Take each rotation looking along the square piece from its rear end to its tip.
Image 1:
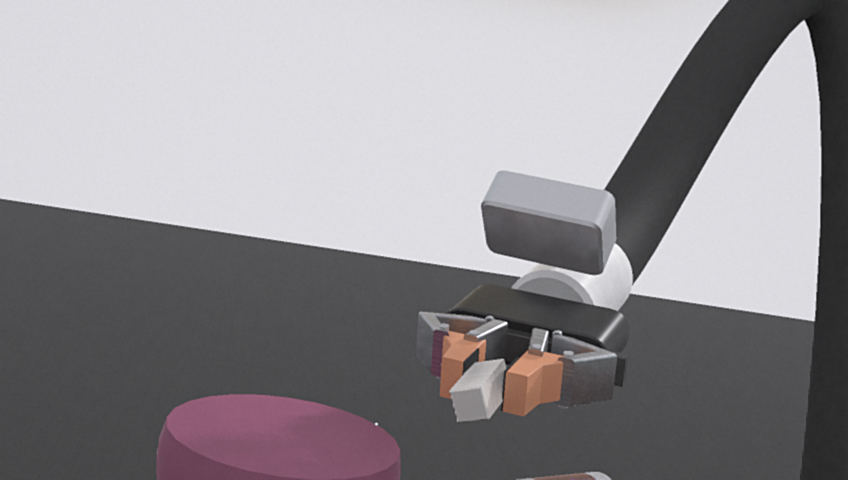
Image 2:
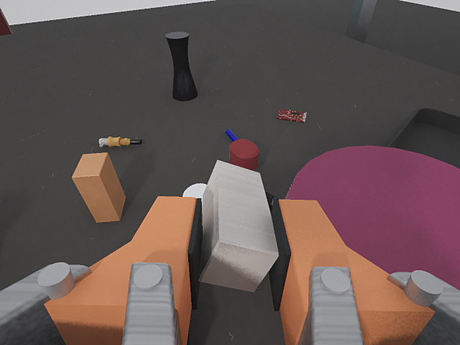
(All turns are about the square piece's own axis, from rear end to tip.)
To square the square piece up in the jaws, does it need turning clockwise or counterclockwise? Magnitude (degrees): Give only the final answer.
19° counterclockwise
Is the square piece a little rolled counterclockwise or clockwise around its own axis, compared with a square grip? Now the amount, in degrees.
19° clockwise
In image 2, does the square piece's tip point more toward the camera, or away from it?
Away
